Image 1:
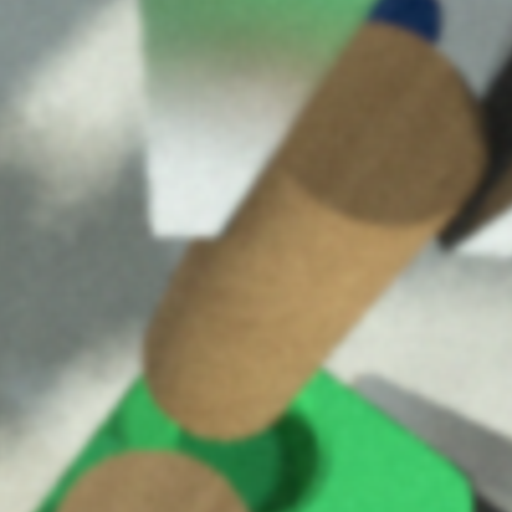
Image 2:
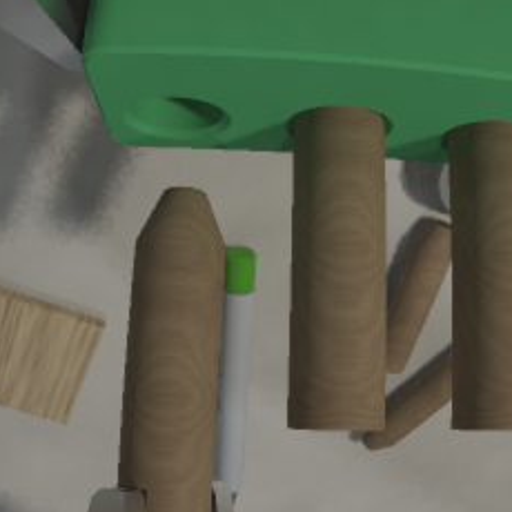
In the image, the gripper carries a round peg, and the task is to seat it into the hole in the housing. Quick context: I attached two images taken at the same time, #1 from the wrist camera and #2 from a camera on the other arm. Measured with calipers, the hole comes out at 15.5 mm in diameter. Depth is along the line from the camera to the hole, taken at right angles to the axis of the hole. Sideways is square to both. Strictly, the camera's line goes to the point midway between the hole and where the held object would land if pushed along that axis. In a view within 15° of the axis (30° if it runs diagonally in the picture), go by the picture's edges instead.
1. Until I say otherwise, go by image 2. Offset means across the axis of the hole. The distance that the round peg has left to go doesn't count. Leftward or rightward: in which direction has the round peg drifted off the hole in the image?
Rightward

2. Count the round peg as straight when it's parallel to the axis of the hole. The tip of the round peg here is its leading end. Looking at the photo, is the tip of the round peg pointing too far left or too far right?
It's pointing too far right.

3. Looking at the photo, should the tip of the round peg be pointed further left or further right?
It should be pointed further left.

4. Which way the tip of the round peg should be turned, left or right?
It should be turned to the left.

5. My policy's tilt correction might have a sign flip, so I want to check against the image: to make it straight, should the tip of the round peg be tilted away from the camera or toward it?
The tip should be tilted toward the camera.

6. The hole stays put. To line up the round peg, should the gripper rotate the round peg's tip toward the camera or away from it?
Rotate the tip 2.8° toward the camera.

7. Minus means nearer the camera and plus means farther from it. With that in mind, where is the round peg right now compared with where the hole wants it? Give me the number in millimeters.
+6.9 mm
